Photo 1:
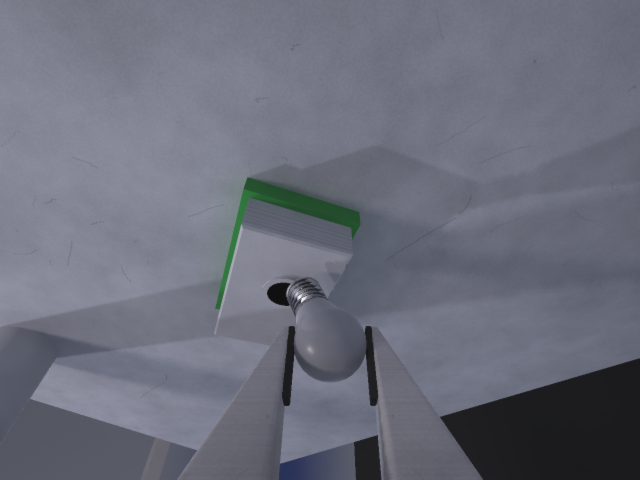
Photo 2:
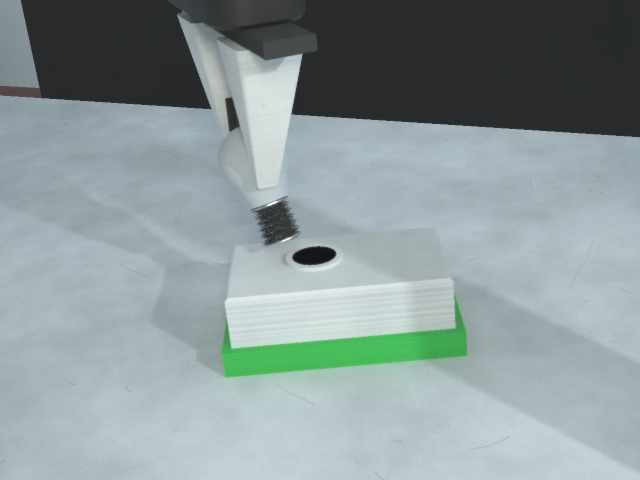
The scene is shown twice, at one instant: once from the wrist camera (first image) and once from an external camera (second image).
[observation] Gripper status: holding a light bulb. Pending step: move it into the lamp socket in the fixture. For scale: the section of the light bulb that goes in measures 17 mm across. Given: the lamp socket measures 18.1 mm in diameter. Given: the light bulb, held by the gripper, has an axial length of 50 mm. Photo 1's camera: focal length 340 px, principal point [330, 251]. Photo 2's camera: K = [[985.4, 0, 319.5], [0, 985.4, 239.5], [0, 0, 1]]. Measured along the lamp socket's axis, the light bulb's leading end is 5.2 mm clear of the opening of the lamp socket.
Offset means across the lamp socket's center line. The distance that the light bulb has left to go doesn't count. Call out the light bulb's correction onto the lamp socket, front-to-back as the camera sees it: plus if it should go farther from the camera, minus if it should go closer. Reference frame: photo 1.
+10.5 mm
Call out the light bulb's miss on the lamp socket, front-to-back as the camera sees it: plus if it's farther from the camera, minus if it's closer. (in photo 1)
-10.5 mm
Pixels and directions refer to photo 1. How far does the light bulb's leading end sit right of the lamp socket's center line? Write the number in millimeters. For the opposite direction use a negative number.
+8.3
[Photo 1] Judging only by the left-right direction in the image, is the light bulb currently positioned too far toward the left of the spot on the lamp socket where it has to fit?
No
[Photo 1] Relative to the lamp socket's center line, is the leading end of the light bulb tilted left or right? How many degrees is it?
20.3° left
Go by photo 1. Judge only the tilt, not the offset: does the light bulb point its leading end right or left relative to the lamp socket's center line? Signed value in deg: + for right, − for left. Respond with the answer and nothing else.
-20.3
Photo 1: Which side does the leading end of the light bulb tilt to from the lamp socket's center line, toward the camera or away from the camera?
Away
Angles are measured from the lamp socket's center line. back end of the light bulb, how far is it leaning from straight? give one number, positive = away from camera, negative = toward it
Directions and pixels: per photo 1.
-12.1°
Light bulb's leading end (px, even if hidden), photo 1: [302, 290]
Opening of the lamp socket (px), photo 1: [284, 294]
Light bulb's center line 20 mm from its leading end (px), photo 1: [316, 318]
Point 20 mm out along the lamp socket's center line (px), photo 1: [280, 327]
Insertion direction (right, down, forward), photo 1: [0.00, -0.68, 0.74]
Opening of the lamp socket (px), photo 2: [314, 255]
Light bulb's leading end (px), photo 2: [283, 240]
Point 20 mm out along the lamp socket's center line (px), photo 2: [309, 210]
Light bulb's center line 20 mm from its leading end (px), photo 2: [265, 195]
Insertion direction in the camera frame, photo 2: [0.09, 0.91, 0.40]
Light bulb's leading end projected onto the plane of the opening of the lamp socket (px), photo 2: [284, 252]
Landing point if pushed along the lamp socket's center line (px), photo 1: [303, 282]
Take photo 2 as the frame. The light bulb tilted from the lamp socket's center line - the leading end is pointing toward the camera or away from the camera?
Toward
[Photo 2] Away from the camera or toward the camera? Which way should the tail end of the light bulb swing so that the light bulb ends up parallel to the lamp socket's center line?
Toward
